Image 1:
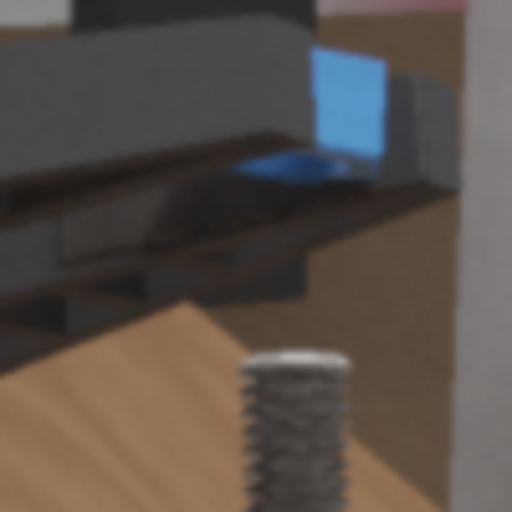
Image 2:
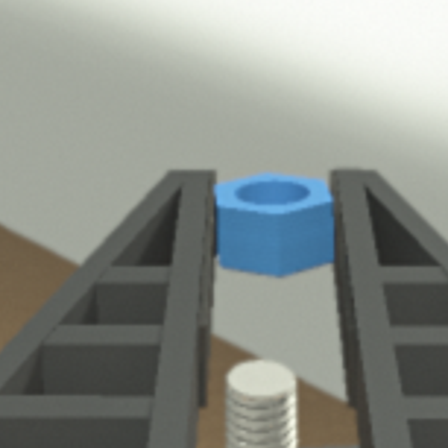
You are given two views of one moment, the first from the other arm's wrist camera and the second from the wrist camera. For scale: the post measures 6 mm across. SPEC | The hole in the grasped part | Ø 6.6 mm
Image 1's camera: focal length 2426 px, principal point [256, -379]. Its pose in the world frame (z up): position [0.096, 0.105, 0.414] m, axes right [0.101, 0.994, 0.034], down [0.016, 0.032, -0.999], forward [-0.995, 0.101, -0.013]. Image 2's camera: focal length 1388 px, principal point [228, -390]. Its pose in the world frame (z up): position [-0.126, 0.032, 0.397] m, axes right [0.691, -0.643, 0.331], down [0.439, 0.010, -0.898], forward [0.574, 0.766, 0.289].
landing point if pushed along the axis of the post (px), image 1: [291, 357]
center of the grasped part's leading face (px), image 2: [274, 254]
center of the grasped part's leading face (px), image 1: [287, 163]
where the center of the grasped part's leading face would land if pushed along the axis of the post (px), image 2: [275, 373]
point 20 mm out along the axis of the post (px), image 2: [258, 140]
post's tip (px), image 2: [260, 377]
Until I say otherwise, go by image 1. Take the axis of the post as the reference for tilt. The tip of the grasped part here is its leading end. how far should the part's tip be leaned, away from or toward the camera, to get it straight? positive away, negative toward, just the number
-2°
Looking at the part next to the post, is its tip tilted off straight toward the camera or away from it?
Its tip is tilted off away from the camera.
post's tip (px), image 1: [293, 362]
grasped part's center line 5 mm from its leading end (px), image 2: [272, 193]
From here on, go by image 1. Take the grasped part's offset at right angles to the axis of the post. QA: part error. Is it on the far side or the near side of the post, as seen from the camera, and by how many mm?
Near side, 1.5 mm
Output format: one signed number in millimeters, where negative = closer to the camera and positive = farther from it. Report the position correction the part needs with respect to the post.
1.5
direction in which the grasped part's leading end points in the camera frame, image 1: [-0.07, 0.92, -0.39]
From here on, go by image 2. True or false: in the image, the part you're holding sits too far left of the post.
False
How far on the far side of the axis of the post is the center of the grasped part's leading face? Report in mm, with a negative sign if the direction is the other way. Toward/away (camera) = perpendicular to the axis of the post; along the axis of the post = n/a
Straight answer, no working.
0.8
